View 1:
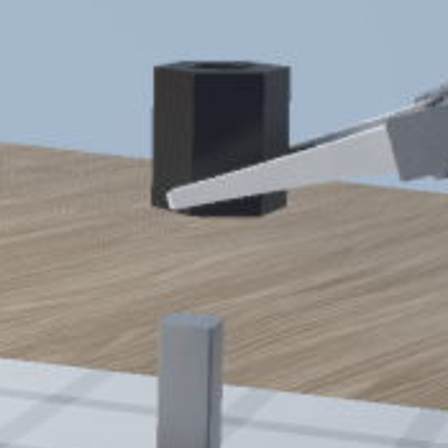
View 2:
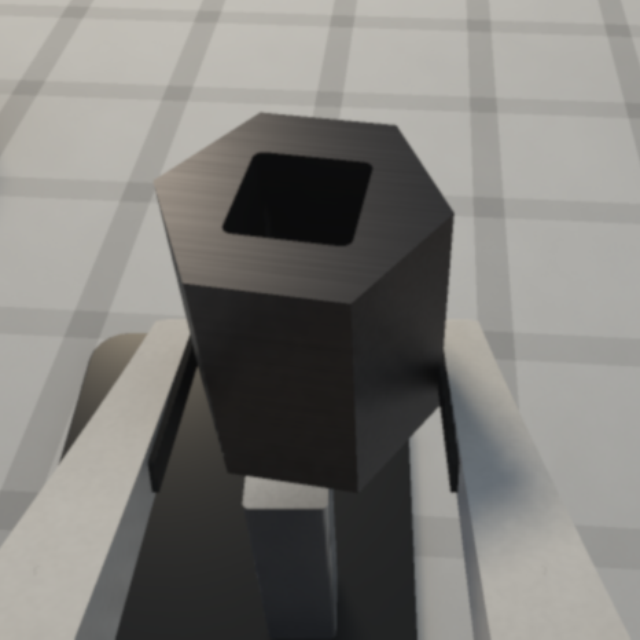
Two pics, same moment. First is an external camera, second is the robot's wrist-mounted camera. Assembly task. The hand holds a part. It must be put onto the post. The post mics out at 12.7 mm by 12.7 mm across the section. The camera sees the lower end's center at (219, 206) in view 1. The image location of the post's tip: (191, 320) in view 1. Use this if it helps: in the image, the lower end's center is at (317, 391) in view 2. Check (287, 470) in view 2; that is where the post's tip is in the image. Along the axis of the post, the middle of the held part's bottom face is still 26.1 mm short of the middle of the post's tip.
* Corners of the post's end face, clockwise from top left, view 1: (158, 323), (172, 312), (225, 316), (212, 328)
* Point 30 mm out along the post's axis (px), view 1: (194, 192)
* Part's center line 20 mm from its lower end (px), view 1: (221, 121)
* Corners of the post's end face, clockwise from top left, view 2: (250, 435), (330, 435), (327, 508), (241, 508)
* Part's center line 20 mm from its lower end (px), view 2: (307, 283)
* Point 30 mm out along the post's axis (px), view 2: (272, 345)
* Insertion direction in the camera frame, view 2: [0.00, 0.71, 0.70]
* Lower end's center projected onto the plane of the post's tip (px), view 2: (324, 496)
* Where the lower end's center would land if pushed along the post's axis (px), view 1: (216, 316)
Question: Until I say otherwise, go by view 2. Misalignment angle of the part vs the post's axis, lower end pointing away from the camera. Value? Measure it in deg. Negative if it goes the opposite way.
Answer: -0.2
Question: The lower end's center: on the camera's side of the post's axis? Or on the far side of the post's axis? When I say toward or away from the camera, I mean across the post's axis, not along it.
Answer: Camera's side
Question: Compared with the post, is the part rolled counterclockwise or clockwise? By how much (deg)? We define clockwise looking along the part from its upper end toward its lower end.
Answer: 10.1° clockwise
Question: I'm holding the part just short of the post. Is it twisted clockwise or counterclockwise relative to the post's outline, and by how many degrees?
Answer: Clockwise, 10.1 degrees.
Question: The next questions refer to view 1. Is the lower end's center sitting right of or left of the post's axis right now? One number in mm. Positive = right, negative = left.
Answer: 6
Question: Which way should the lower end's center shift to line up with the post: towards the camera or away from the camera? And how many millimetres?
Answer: 5 mm towards
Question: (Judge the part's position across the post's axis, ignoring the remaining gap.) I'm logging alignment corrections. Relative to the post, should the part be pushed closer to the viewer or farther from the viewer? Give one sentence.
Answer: It should be pushed closer to the viewer.
